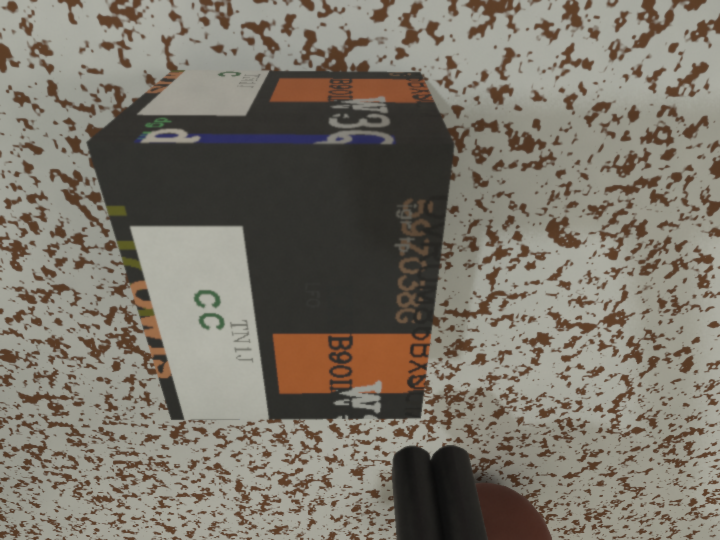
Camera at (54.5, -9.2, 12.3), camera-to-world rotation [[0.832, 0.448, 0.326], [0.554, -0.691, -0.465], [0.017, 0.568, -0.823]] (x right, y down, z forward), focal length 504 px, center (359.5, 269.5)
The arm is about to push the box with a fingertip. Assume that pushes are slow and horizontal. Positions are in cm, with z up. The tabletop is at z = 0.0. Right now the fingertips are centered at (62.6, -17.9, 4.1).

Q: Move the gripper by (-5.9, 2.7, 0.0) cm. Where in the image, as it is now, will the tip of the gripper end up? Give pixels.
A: (283, 297)

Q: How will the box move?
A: It slides along with almost no turn.

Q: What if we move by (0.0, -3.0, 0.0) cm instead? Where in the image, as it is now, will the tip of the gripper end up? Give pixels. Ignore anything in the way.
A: (364, 514)

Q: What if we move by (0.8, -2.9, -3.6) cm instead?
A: (383, 420)

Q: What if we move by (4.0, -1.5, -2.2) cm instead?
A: (487, 464)

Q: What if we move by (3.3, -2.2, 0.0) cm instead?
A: (470, 532)
